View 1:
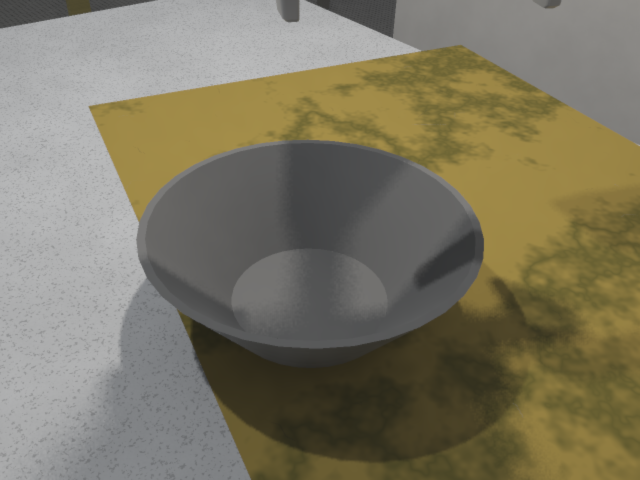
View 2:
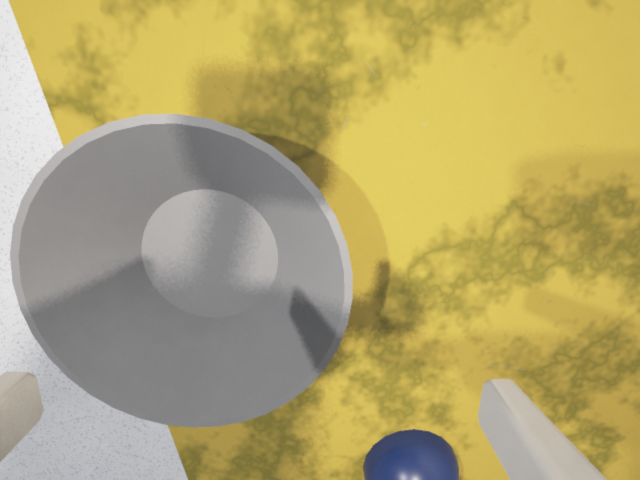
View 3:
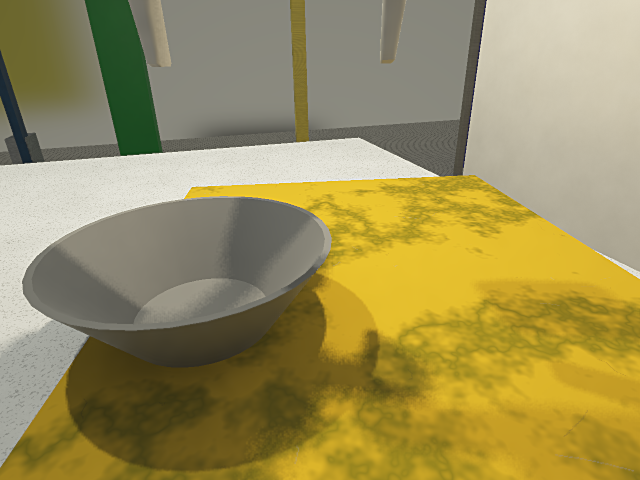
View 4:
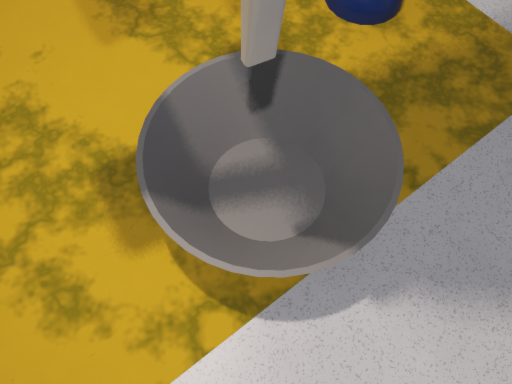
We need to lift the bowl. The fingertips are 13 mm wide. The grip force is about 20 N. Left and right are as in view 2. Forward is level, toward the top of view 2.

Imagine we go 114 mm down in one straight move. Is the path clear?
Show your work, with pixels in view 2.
Path of the gripper's tip: [262, 397] to [291, 242]
Height above the table: 130 mm to 16 mm
Nothing is in the way.
Answer: Yes
